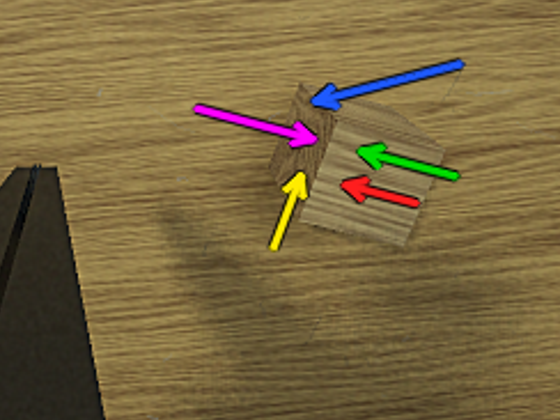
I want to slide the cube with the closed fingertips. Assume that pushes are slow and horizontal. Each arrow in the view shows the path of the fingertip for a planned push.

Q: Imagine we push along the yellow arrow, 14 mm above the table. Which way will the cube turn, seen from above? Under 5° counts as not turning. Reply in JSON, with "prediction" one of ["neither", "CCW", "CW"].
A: {"prediction": "CW"}

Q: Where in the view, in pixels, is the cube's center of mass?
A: (348, 159)
